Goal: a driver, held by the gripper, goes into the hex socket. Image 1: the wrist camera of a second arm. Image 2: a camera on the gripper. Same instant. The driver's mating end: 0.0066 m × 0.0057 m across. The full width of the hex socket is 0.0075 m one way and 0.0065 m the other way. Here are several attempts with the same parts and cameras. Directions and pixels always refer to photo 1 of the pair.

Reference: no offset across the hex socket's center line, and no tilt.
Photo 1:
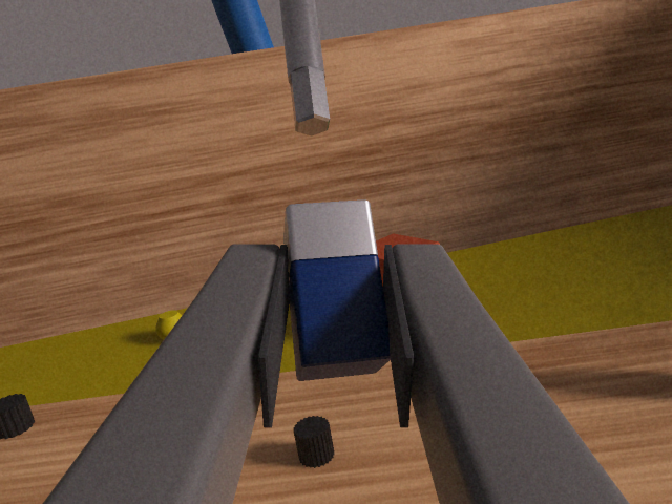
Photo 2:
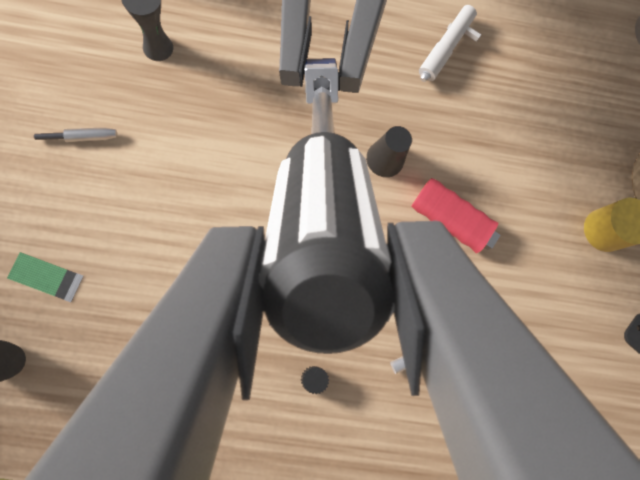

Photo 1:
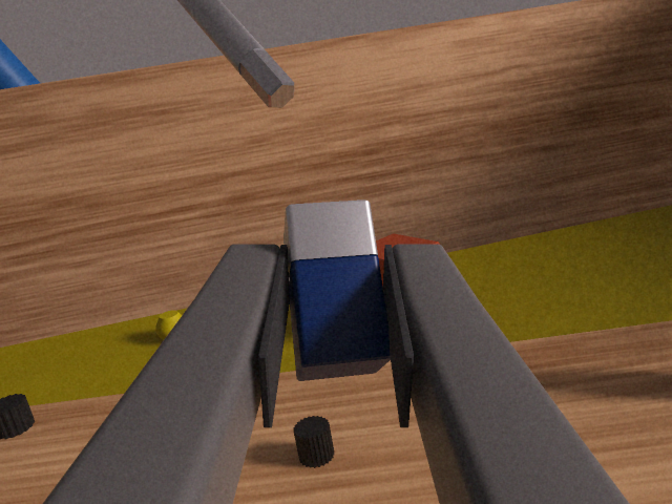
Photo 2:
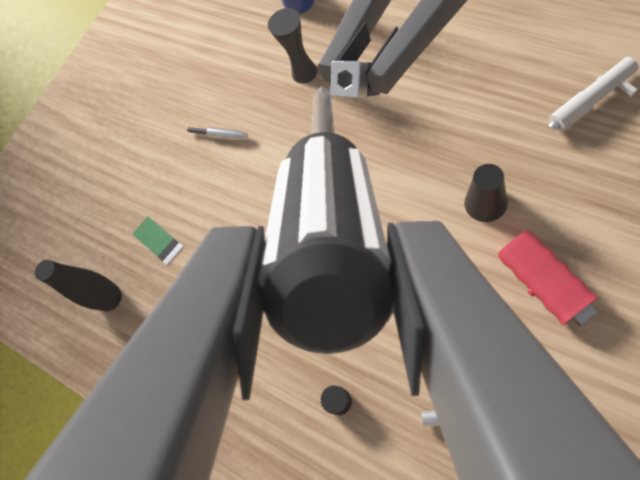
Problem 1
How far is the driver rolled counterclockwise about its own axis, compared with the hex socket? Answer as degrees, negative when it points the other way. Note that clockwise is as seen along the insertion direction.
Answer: +2
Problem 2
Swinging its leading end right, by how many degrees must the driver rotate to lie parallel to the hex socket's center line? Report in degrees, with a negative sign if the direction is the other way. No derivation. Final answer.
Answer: -29
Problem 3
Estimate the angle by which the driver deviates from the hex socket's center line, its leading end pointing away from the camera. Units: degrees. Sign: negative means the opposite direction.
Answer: -6
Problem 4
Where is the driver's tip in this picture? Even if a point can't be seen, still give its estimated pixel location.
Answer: [282, 96]
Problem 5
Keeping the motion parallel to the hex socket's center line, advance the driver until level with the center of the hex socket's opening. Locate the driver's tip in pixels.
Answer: [296, 233]
